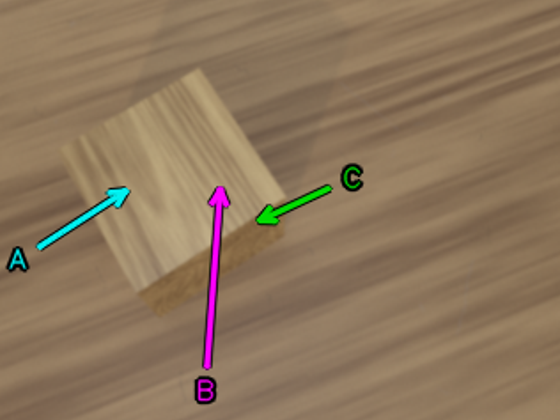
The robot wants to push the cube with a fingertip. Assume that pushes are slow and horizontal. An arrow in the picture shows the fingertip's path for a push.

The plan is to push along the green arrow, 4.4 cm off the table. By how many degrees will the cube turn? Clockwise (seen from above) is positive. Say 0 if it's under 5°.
16
